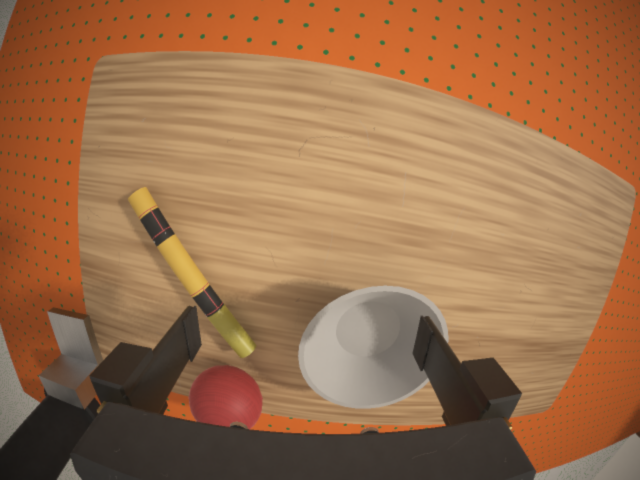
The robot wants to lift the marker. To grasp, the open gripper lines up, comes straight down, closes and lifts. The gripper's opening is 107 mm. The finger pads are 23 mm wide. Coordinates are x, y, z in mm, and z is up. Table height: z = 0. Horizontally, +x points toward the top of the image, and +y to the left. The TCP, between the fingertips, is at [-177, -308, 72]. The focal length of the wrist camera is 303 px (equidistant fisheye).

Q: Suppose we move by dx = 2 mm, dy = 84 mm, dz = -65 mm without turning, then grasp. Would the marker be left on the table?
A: No.

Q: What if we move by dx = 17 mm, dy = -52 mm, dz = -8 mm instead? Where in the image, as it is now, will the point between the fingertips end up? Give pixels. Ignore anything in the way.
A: [414, 292]

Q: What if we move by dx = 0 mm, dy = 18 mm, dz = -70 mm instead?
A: [284, 279]
